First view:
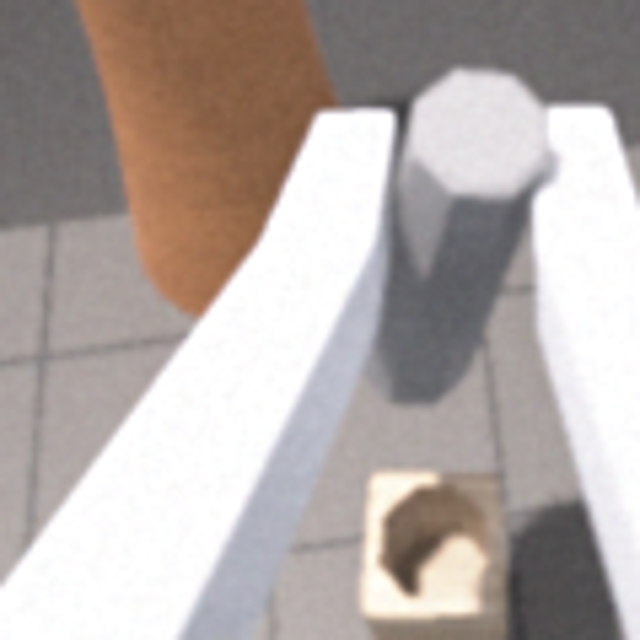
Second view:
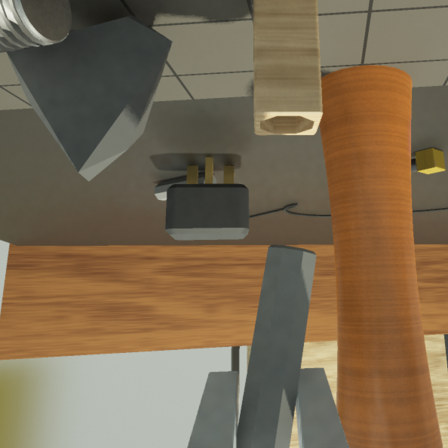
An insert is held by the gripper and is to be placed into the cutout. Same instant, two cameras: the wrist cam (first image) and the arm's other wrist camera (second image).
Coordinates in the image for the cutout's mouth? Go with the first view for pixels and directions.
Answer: (433, 540)
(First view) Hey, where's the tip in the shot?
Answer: (412, 353)
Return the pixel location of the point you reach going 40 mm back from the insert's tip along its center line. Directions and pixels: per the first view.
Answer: (469, 175)
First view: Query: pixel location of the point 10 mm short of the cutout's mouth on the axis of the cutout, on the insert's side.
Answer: (428, 512)
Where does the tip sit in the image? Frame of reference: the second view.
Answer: (292, 248)
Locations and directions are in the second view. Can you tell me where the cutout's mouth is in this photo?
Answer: (286, 125)
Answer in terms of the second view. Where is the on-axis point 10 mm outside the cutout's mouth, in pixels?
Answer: (287, 165)
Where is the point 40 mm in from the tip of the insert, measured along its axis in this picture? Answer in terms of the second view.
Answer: (264, 431)
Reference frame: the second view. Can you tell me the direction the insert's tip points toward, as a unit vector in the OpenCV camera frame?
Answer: [0.15, -0.94, 0.29]
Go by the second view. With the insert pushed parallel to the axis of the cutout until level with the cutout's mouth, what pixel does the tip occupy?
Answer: (289, 138)
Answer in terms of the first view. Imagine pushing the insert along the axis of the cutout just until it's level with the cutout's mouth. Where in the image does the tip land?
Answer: (426, 448)
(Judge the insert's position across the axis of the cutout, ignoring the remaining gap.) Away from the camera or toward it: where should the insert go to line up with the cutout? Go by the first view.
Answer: Toward it
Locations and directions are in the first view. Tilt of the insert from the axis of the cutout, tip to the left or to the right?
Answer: Left
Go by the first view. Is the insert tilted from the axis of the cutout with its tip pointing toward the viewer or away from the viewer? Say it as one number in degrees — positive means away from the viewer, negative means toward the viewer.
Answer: 3
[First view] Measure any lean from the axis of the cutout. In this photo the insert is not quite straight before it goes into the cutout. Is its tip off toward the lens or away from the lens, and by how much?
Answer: Away from the lens, 3°
